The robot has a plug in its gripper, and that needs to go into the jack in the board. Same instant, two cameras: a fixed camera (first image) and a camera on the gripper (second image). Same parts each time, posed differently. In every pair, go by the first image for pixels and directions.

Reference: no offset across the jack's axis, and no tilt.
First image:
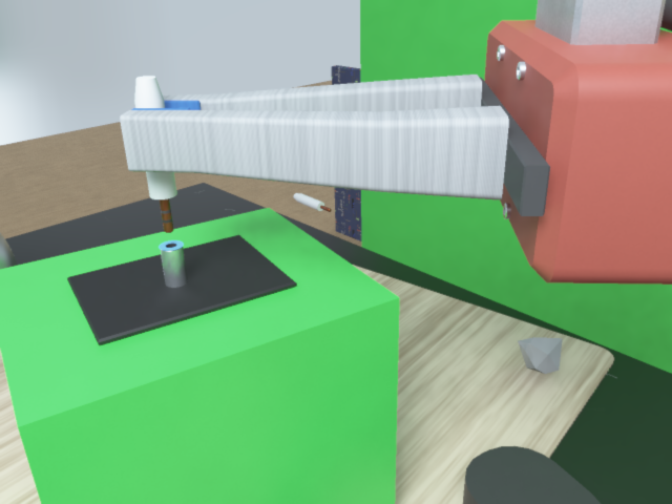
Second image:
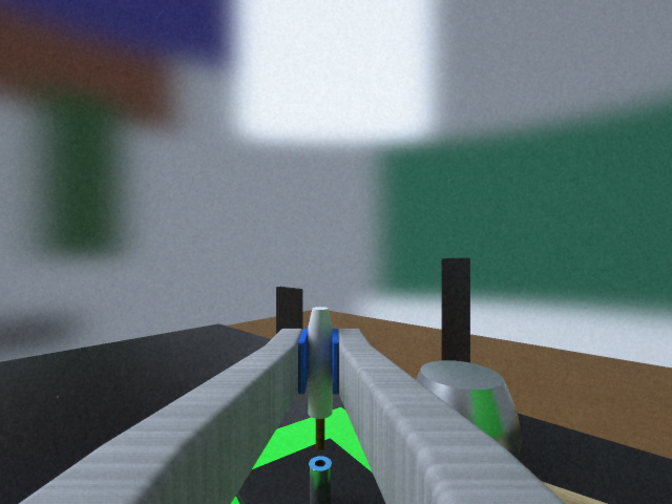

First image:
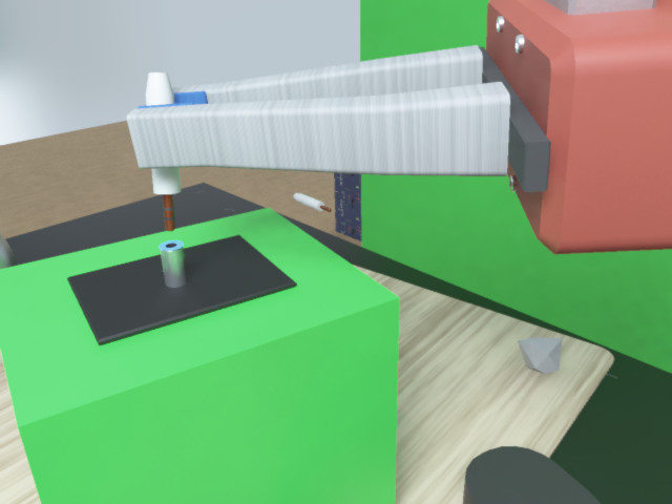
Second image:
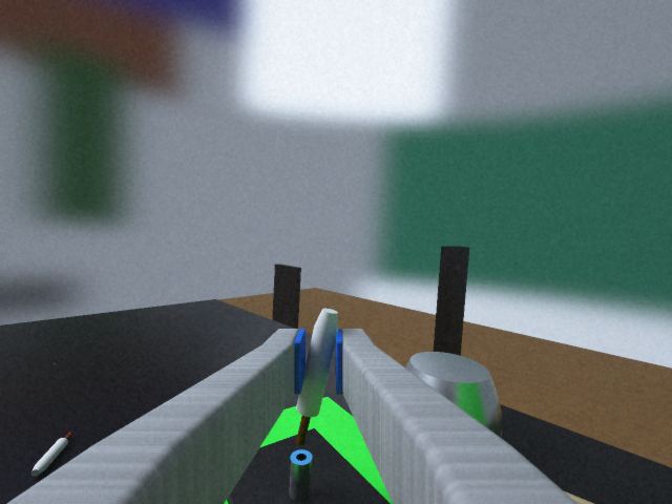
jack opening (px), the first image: (171,245)
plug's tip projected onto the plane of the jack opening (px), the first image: (172,246)
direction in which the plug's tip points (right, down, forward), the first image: [0.00, 0.96, 0.28]

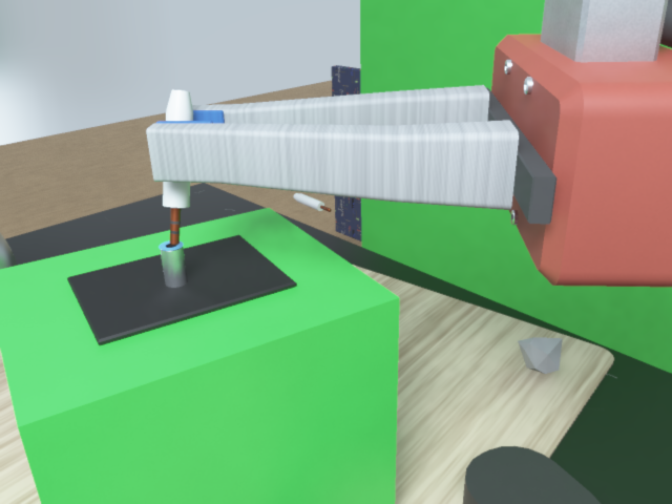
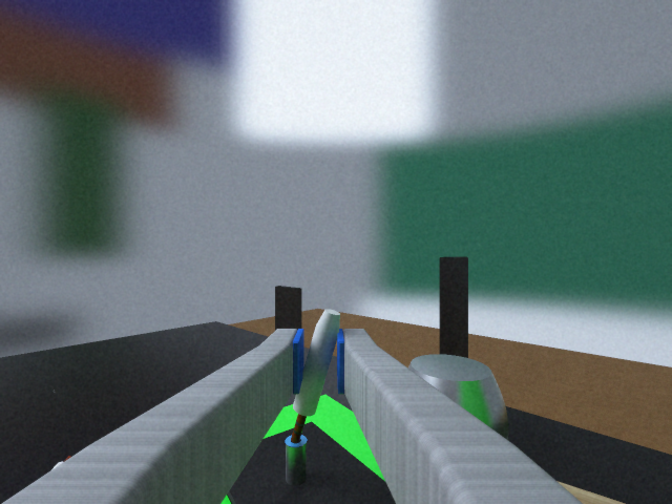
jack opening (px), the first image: (171,245)
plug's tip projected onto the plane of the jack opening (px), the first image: (174,246)
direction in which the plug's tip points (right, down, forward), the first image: [-0.08, 0.98, 0.17]

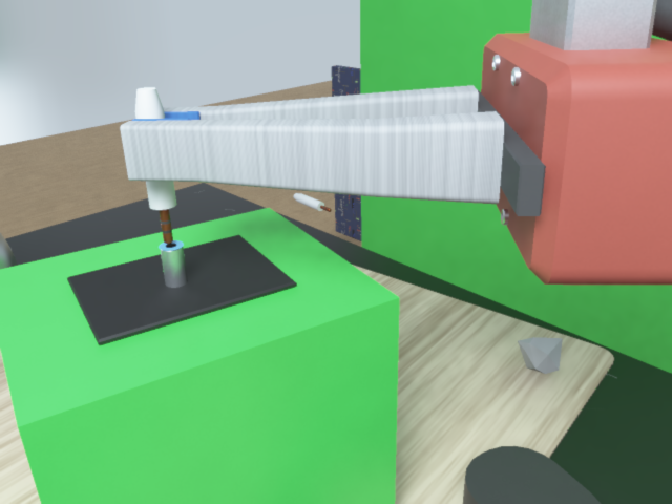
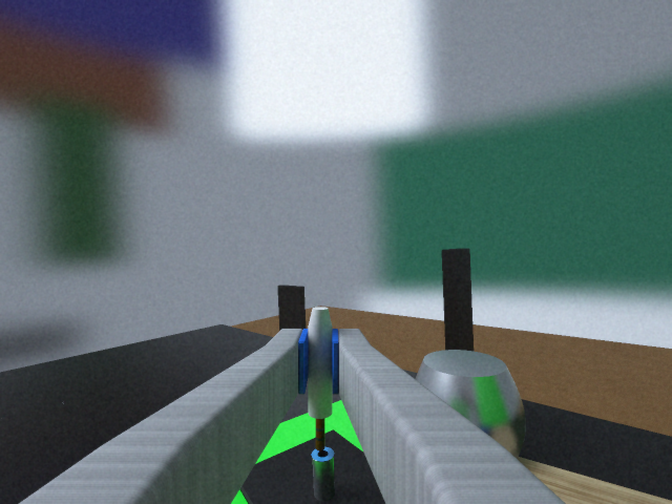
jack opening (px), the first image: (171,245)
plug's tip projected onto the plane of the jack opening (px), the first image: (169,246)
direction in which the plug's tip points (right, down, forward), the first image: [0.03, 0.92, 0.39]

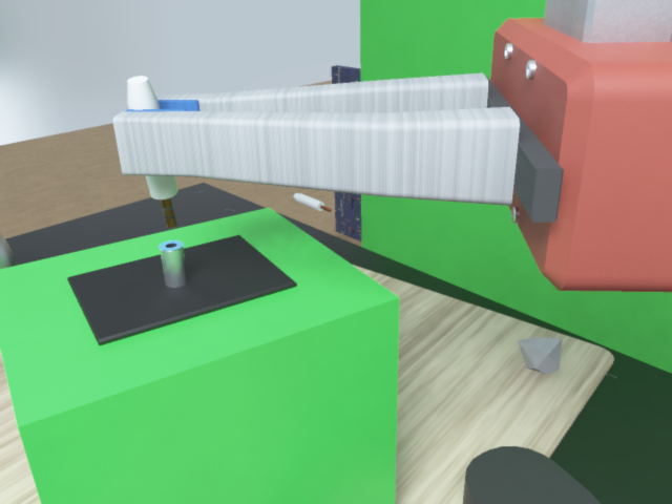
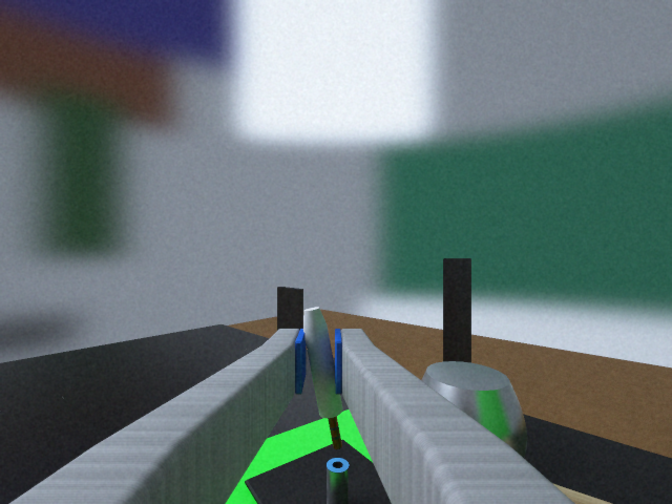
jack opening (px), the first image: (171,245)
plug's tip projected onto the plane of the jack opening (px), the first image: (175,245)
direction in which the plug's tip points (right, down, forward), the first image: [0.04, 0.81, 0.59]

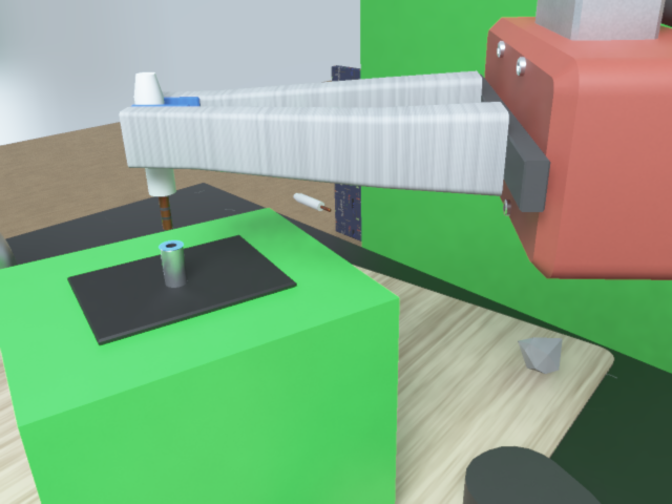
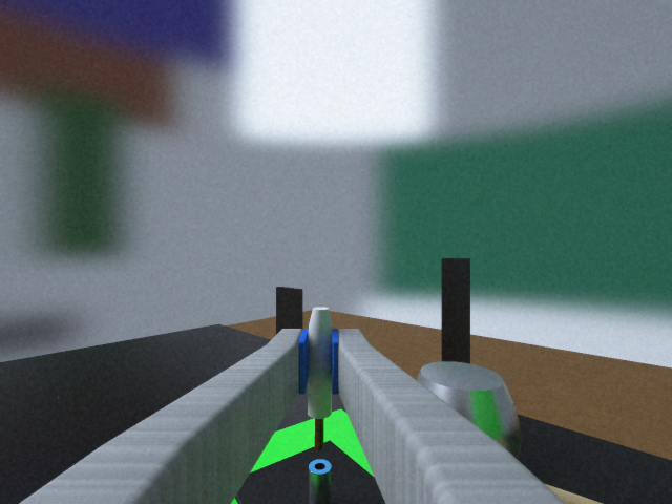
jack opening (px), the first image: (171,245)
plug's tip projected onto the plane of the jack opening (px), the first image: (170,245)
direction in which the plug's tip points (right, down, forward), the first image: [0.02, 0.91, 0.42]
